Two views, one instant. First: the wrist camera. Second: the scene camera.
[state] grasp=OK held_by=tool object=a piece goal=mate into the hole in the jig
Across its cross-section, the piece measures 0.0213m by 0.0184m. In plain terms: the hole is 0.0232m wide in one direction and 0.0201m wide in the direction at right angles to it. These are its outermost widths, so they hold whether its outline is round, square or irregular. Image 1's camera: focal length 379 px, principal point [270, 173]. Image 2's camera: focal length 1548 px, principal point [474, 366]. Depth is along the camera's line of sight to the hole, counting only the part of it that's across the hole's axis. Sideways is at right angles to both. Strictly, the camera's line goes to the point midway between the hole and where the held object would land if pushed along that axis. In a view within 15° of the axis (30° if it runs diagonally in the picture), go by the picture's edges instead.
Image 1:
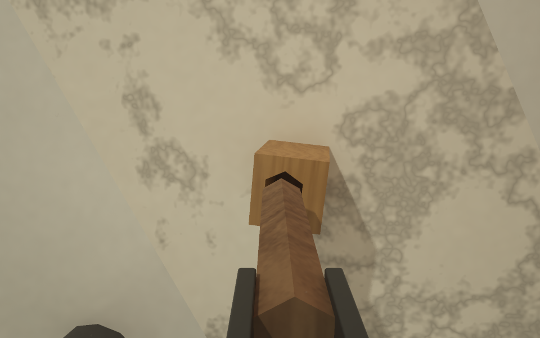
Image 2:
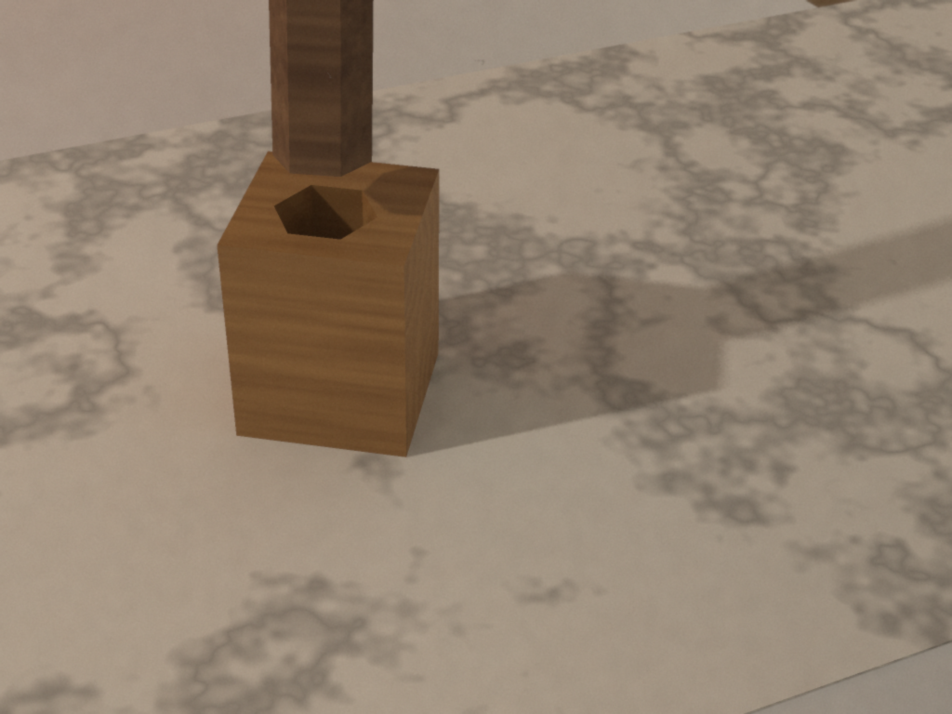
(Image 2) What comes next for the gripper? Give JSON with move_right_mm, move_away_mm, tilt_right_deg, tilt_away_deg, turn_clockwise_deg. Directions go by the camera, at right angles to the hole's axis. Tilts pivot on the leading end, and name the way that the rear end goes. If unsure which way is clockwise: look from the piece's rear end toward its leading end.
{"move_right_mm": 0.1, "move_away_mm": -0.6, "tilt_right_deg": -2, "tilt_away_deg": -8, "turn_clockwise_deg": 5}

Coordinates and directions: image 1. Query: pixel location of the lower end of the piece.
[281, 198]

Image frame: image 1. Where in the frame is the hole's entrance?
[282, 192]

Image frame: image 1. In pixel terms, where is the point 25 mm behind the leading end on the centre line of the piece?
[282, 216]

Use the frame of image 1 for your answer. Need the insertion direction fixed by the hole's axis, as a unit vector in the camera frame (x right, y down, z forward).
[0.14, -0.22, 0.96]

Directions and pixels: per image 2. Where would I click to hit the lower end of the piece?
[322, 158]

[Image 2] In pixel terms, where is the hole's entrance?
[325, 211]

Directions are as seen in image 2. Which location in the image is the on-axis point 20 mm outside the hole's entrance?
[321, 130]

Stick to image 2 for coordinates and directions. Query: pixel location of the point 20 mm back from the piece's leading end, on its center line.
[321, 67]

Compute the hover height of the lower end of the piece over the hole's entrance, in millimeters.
13.0

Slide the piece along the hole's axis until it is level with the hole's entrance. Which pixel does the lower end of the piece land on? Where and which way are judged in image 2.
[324, 210]

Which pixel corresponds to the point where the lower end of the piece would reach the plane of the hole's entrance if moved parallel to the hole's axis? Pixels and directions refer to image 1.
[284, 191]

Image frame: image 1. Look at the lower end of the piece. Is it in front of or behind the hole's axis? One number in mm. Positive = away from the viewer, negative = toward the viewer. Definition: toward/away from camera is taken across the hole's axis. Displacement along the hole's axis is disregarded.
-0.4
